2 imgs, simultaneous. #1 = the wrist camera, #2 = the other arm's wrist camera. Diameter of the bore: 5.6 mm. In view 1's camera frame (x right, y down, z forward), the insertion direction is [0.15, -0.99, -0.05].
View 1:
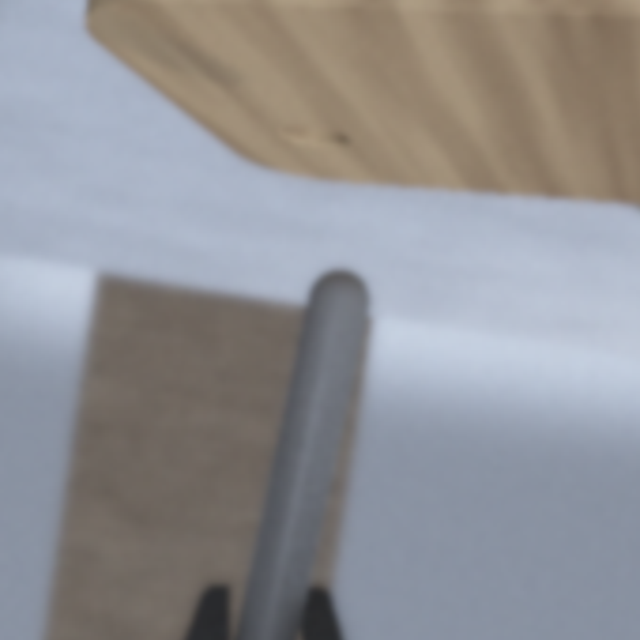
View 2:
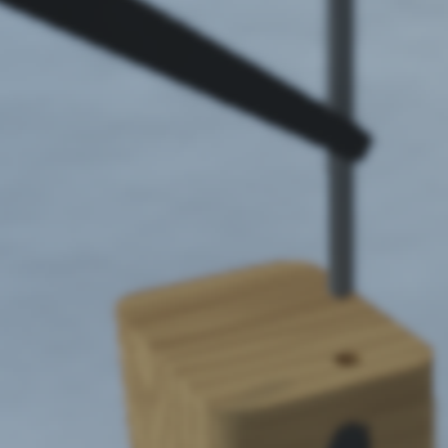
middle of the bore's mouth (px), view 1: (314, 137)
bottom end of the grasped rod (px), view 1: (345, 270)
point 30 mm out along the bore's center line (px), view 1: (260, 494)
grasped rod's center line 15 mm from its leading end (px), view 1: (307, 447)
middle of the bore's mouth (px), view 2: (348, 359)
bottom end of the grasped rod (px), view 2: (341, 298)
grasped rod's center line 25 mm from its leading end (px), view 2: (340, 171)
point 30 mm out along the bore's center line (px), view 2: (342, 205)
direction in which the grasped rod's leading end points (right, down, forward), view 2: [-0.02, 0.88, 0.47]
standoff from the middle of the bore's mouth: 1.05 cm
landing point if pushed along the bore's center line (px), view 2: (343, 350)
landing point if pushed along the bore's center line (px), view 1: (365, 143)

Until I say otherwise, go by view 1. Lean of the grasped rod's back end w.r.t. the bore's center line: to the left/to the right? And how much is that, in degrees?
3° left

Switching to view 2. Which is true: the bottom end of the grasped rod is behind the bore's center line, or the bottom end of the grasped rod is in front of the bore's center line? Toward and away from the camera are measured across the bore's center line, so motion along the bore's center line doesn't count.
behind

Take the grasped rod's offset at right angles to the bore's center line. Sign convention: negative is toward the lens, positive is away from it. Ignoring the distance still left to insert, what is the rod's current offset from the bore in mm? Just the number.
4.2

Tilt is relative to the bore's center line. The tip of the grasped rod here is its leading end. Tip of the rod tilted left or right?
Left

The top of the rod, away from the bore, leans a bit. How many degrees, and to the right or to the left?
2° to the right
